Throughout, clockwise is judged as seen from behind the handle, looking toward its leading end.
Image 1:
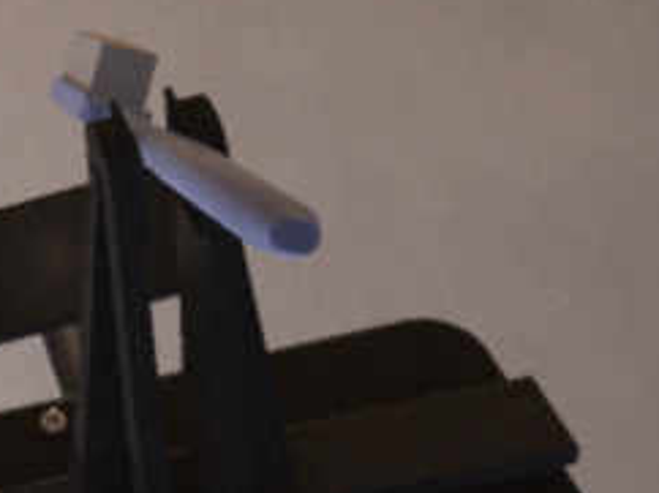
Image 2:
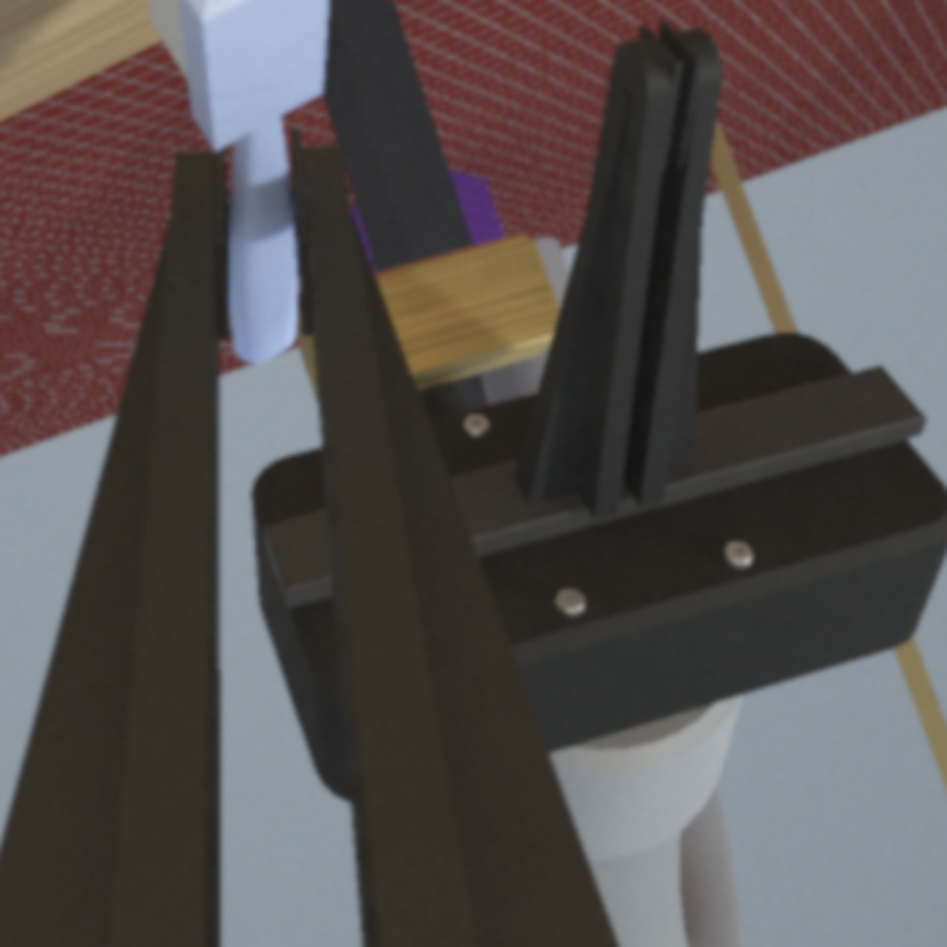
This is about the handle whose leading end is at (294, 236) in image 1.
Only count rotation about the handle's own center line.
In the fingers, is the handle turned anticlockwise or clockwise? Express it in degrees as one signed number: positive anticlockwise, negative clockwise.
28.5
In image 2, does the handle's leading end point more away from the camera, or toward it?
Away
